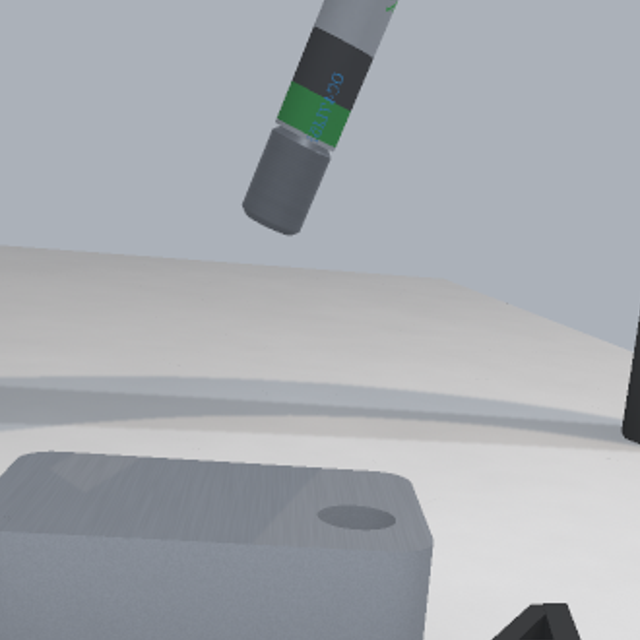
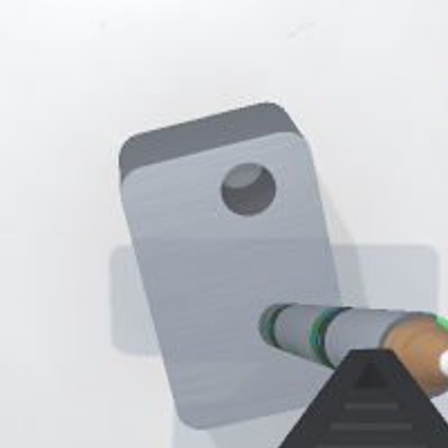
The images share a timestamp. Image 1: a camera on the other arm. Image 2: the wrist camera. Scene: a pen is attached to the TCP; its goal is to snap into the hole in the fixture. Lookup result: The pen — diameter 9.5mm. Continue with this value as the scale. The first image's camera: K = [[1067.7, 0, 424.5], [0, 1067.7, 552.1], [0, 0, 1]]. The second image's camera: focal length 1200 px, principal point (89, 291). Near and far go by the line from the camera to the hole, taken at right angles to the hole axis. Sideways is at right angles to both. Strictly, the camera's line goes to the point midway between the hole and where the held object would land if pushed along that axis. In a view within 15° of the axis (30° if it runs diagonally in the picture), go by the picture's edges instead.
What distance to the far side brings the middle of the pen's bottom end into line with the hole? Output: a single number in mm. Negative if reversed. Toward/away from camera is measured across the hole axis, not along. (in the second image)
-16.5
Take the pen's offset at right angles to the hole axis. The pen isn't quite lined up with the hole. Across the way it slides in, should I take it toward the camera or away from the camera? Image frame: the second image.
toward
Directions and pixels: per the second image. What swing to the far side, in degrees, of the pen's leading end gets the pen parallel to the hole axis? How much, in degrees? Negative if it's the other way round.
-19.3
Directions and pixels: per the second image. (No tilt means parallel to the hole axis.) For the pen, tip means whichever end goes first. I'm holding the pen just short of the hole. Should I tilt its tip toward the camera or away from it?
Toward the camera.
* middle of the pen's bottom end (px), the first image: (268, 224)
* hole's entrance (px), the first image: (356, 517)
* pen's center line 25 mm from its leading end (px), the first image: (335, 63)
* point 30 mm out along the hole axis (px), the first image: (371, 337)
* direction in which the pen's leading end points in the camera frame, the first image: [-0.44, 0.84, 0.32]
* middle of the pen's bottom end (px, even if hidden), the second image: (280, 325)
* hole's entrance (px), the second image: (248, 189)
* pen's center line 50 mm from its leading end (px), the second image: (318, 333)
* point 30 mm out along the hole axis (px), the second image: (263, 226)
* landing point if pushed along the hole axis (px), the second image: (255, 256)
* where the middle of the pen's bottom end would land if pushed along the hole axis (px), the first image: (255, 508)
